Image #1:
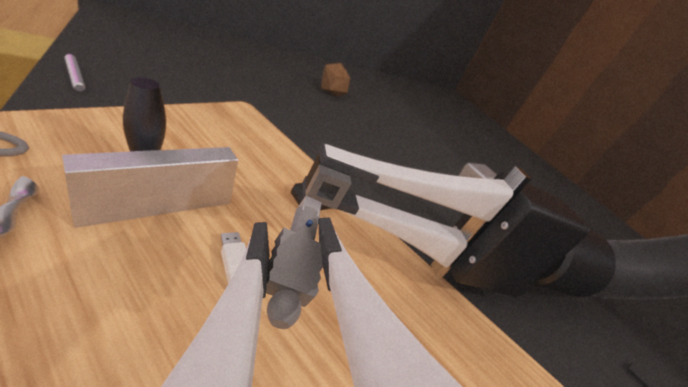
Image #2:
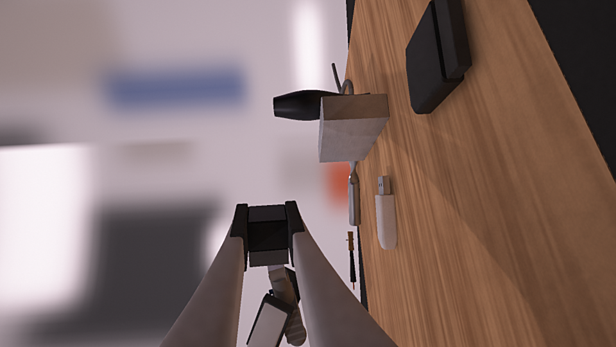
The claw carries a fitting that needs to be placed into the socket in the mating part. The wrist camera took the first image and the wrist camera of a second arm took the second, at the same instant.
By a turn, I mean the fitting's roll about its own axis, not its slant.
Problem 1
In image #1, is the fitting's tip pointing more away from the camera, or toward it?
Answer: Away

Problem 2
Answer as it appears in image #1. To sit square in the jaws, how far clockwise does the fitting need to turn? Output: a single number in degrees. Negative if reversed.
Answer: -25.2

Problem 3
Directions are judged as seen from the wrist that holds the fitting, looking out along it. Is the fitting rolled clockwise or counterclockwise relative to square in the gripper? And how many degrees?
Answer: Clockwise, 25.2°

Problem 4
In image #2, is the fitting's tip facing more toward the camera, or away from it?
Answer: Toward
